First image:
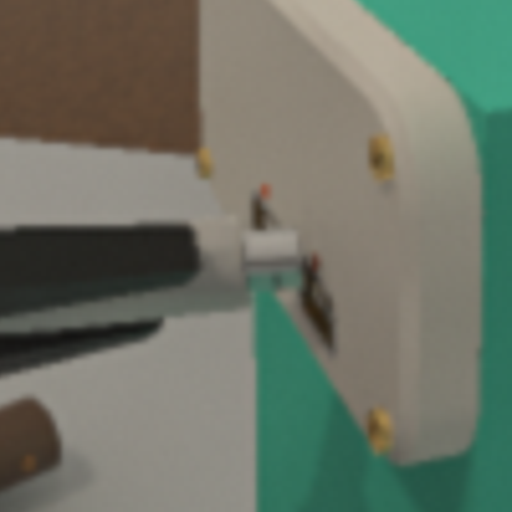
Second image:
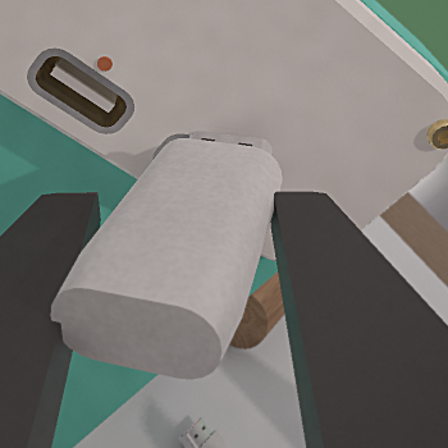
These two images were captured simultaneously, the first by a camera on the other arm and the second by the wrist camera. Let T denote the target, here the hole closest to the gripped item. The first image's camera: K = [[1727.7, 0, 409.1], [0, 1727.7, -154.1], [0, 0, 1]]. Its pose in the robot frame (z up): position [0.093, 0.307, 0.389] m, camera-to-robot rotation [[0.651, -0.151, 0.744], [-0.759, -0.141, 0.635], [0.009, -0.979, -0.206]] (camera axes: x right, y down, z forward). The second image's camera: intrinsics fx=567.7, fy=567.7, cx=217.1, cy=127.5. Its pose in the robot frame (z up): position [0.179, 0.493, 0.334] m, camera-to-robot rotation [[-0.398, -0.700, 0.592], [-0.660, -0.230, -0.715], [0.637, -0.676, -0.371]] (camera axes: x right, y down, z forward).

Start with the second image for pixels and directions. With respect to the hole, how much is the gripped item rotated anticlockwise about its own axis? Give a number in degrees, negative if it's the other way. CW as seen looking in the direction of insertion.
39

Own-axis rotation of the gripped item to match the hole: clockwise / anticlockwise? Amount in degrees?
Clockwise, 39 degrees

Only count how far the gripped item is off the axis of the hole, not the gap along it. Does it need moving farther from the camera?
Yes.

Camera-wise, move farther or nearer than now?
Farther

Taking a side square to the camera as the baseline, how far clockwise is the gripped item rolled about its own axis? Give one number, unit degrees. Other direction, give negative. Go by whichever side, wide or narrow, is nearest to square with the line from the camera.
-23

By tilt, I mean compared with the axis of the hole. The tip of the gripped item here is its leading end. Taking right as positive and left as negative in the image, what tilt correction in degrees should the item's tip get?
-15°

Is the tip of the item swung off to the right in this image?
Yes.

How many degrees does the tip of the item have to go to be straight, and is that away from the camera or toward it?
7°, toward the camera

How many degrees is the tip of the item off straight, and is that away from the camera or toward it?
7°, away from the camera
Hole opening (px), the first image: [317, 307]
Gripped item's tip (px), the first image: [302, 257]
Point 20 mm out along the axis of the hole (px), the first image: [144, 335]
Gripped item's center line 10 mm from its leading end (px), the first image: [213, 266]
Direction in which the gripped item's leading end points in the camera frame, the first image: [0.99, -0.09, 0.06]
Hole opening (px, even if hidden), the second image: [200, 171]
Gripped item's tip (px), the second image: [230, 149]
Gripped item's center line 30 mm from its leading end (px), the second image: [161, 281]
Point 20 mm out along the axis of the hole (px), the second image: [200, 266]
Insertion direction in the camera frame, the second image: [-0.03, -0.50, 0.87]
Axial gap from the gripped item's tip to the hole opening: 1.8 mm
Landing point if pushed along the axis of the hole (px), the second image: [229, 143]
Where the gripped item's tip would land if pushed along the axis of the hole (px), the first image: [317, 255]

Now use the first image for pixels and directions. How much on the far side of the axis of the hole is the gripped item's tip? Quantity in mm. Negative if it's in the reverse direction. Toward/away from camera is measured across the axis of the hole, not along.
-3.2
